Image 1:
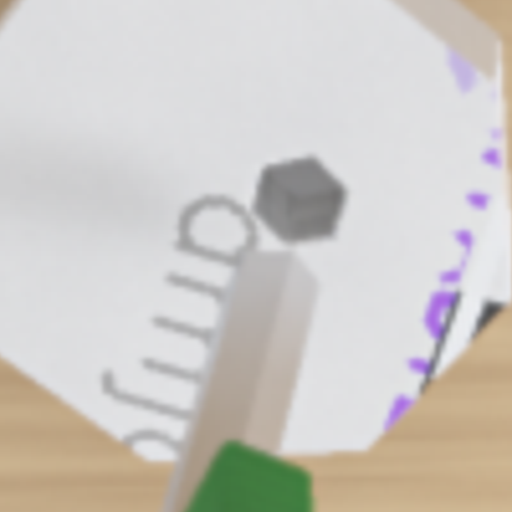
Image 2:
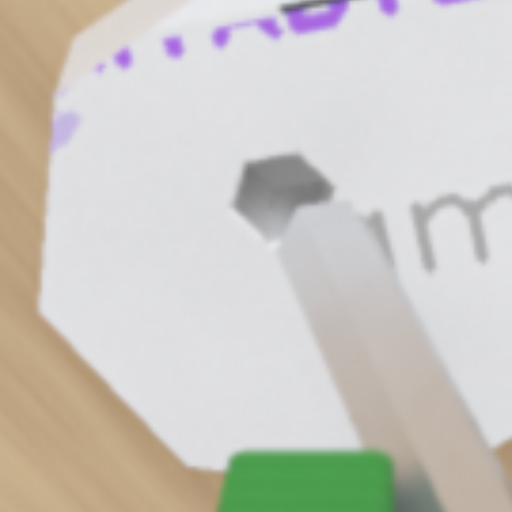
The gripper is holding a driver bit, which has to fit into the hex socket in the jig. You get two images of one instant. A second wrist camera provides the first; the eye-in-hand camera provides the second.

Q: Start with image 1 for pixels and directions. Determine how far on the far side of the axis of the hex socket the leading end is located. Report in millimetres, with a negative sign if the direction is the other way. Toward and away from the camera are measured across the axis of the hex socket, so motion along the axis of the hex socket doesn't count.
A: +3
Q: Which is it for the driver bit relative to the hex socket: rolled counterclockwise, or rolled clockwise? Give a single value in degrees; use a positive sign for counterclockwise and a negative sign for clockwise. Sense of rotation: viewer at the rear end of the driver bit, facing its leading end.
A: -11
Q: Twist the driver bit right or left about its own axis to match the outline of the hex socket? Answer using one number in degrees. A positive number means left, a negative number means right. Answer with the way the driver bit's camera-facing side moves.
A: +11
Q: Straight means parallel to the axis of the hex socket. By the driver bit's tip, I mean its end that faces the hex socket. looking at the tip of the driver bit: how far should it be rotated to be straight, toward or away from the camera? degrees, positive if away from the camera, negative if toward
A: +14°
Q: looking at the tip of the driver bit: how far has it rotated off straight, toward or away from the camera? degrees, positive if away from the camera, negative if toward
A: -14°
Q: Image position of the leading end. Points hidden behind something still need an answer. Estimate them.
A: (275, 278)
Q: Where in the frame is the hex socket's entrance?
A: (297, 202)
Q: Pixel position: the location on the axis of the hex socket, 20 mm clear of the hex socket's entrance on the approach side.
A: (272, 317)
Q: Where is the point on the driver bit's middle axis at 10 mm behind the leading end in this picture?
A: (252, 362)
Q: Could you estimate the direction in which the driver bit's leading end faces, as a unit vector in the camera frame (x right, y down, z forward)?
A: [0.18, -0.74, 0.64]
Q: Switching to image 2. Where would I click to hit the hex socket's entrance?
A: (283, 200)
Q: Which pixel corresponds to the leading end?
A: (324, 240)
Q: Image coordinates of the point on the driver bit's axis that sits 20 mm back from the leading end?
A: (390, 375)
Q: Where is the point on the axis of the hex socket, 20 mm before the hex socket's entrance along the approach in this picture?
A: (271, 337)
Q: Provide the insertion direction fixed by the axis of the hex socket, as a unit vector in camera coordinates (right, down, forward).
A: [-0.03, -0.62, 0.78]
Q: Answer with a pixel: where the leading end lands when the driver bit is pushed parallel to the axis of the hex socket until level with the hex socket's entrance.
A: (326, 194)
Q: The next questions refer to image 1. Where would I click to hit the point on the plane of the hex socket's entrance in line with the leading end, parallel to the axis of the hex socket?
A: (284, 237)
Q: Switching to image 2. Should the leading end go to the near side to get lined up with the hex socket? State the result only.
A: No
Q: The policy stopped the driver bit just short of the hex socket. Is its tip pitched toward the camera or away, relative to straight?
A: Its tip is pitched away from the camera.
